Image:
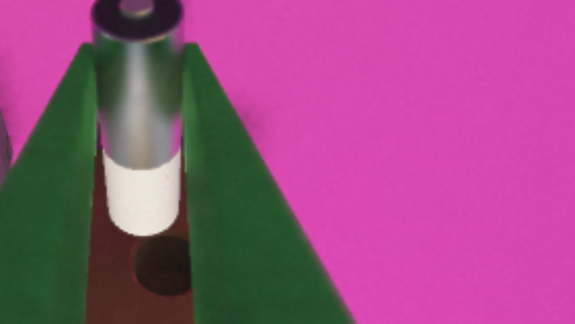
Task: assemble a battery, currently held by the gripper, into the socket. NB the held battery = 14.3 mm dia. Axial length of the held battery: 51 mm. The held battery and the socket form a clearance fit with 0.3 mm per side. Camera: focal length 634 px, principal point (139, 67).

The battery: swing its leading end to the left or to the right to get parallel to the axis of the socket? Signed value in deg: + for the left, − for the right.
1
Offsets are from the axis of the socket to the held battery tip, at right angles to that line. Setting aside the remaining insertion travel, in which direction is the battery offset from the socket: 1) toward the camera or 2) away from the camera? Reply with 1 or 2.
2
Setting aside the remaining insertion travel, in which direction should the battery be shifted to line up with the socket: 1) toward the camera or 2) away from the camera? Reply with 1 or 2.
1
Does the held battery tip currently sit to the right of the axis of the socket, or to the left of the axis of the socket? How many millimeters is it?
5.4 mm left
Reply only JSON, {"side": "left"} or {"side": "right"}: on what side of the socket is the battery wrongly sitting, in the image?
{"side": "left"}
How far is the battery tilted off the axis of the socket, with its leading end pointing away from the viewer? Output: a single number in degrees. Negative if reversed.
4
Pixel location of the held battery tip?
(143, 205)
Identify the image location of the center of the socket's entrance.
(167, 261)
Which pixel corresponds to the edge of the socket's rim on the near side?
(167, 293)
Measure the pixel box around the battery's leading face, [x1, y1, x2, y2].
[108, 177, 178, 236]
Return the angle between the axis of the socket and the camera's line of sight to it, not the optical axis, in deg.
34
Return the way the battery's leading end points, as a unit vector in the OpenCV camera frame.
[0.02, 0.73, 0.68]
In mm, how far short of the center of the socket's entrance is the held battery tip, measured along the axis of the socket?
14.7 mm
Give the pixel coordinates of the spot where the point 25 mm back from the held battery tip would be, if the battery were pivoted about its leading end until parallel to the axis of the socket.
(144, 116)
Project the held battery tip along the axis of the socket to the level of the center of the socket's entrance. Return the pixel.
(143, 248)
